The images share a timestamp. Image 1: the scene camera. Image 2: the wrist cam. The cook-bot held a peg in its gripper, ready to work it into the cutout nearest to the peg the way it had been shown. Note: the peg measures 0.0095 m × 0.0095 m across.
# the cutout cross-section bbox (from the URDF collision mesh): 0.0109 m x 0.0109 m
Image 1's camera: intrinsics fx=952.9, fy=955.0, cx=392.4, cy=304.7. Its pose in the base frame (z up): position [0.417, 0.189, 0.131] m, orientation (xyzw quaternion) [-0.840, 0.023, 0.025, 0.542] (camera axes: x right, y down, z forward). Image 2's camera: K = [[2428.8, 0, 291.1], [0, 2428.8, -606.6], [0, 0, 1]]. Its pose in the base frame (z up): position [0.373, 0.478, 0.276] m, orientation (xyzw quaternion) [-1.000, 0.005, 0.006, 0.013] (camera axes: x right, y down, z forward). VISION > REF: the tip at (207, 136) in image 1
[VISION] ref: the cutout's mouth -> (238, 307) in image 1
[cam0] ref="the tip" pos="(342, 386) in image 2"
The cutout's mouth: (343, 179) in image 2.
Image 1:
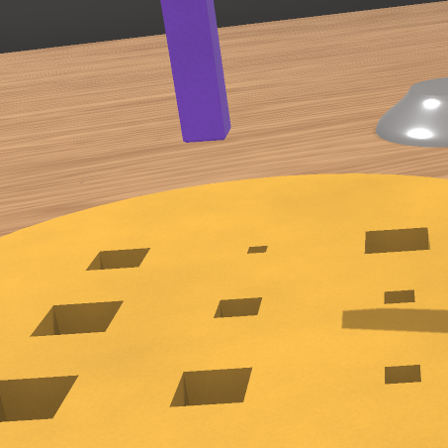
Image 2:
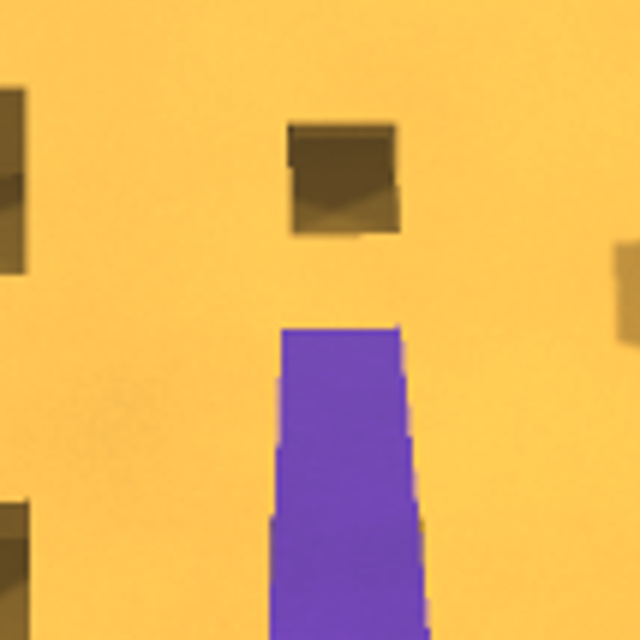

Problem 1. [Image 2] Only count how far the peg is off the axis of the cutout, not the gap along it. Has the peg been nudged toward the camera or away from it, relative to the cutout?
Away from it

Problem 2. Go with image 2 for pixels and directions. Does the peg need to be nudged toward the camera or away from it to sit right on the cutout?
Toward it

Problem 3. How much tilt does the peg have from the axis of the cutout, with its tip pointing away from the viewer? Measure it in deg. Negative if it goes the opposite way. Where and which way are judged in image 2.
0.0

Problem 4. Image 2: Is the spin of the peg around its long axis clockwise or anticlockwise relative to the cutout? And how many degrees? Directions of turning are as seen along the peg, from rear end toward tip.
0.9 degrees anticlockwise
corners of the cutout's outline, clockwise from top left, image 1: (220, 300), (262, 297), (257, 315), (213, 318)
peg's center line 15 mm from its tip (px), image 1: (197, 70)
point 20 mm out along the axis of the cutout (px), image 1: (227, 232)
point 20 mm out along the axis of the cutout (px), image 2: (346, 245)
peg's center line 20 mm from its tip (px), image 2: (345, 492)
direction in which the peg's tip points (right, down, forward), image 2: [0.01, 0.03, 1.00]
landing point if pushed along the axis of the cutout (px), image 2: (338, 213)
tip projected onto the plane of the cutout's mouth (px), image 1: (234, 313)

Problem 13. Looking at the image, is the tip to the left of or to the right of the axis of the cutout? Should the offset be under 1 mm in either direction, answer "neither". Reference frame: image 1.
left
